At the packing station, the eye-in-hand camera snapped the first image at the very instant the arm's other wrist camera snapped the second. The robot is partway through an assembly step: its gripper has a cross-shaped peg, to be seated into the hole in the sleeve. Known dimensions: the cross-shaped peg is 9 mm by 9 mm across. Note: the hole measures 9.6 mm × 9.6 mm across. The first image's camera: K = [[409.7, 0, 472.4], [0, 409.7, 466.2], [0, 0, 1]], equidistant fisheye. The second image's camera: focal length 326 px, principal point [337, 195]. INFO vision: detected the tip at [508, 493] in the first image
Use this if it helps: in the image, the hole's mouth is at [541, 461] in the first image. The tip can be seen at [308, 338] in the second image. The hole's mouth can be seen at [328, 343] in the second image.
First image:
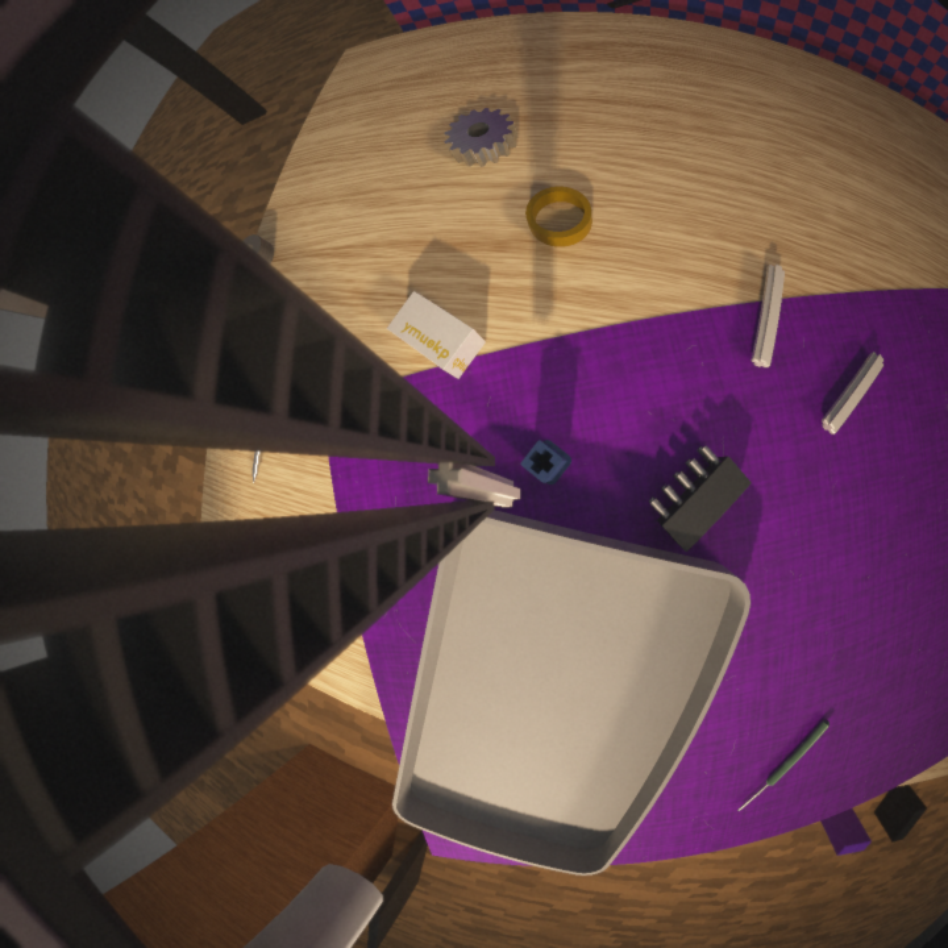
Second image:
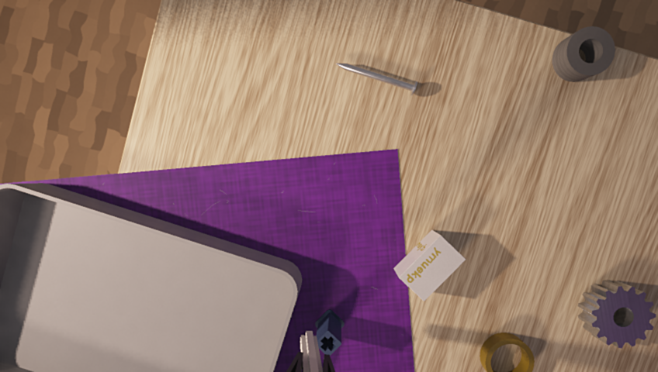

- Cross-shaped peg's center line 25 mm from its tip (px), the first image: [485, 487]
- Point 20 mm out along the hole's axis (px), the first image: [534, 461]
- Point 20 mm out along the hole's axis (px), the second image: [326, 361]
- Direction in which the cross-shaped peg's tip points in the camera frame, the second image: [-0.14, 0.01, 0.99]
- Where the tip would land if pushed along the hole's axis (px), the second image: [310, 326]
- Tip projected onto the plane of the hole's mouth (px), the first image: [516, 491]
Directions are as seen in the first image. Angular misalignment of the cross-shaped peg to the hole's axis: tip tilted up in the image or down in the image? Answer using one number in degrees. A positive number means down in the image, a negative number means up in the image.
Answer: 8
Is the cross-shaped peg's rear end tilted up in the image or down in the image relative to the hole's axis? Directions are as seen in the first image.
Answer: Up
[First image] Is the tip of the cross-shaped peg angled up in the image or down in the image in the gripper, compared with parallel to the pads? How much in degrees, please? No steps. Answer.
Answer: 7 deg down
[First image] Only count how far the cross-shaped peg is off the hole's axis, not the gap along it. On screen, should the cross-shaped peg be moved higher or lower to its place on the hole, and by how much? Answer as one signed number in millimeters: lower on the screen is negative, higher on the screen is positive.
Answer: +12 mm
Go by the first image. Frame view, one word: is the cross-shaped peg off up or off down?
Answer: down
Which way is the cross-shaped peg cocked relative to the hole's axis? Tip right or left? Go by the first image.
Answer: Right
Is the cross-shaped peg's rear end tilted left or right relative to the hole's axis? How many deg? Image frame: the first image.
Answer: 5 deg left
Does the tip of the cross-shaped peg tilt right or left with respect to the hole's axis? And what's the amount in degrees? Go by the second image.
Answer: 8 deg left
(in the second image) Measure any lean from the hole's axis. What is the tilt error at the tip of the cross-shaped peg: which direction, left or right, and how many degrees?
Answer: Left, 8°
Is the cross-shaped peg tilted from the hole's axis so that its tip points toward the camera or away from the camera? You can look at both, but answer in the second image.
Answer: Away
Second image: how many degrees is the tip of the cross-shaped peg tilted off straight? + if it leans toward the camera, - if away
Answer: -5°
